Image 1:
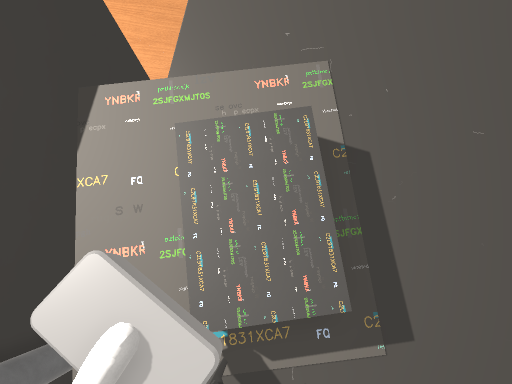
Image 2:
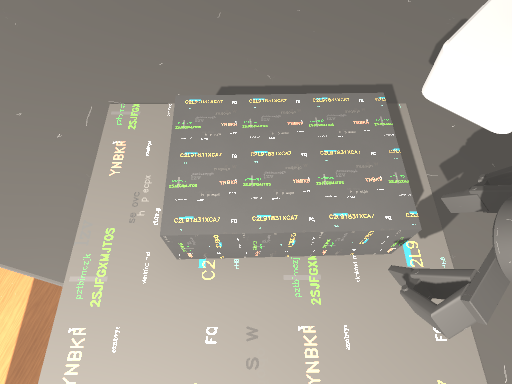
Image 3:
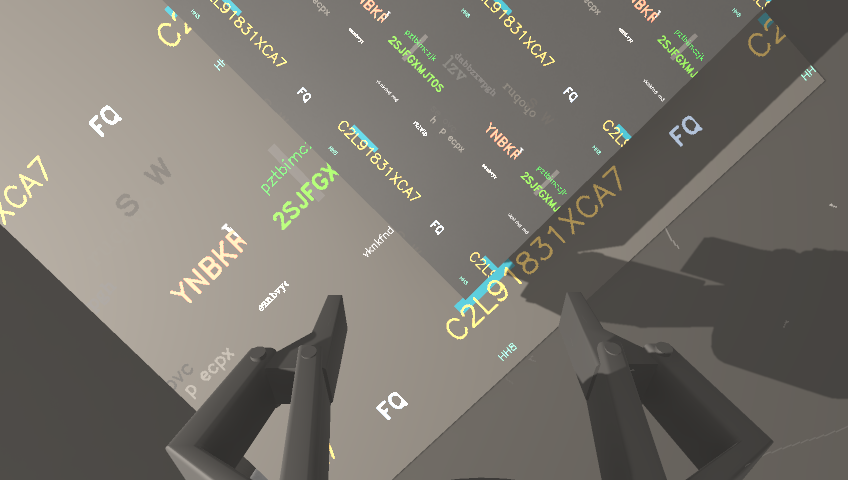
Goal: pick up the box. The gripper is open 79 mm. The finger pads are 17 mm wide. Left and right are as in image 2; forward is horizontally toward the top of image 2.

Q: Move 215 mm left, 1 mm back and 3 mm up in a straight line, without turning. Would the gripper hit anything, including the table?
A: Yes
